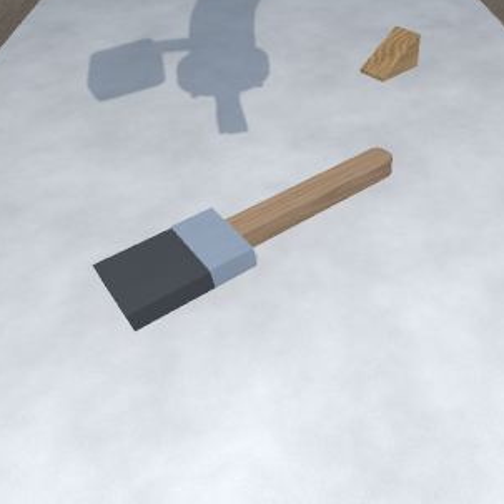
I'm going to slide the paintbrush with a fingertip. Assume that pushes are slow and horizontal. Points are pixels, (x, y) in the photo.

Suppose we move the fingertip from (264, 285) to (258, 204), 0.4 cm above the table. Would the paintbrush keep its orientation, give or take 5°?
No.
